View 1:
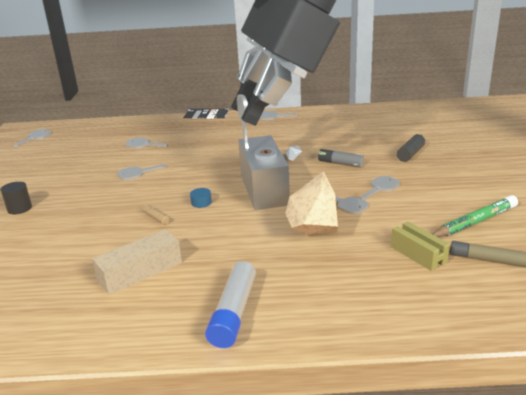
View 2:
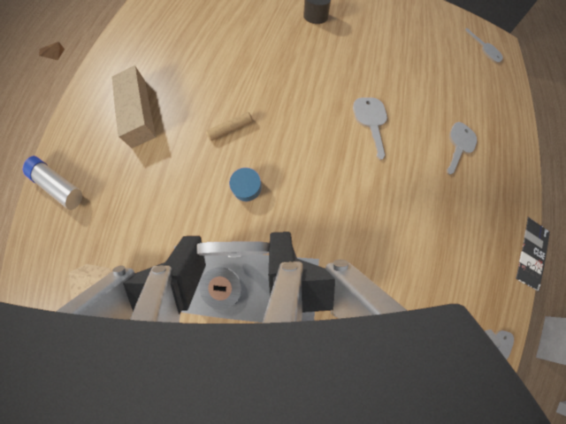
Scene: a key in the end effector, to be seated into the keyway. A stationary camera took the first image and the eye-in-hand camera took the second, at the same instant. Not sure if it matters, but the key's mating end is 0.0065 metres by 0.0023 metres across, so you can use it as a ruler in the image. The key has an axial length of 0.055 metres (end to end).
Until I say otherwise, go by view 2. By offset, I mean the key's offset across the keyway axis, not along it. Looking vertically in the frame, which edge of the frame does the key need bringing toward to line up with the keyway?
The bottom edge

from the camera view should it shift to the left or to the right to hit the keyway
to the left

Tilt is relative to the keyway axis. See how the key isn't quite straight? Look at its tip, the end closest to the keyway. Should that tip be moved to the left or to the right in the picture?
Right

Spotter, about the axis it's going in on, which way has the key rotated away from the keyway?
Counterclockwise

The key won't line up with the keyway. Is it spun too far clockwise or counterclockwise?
It's spun 7.3° too far counterclockwise.
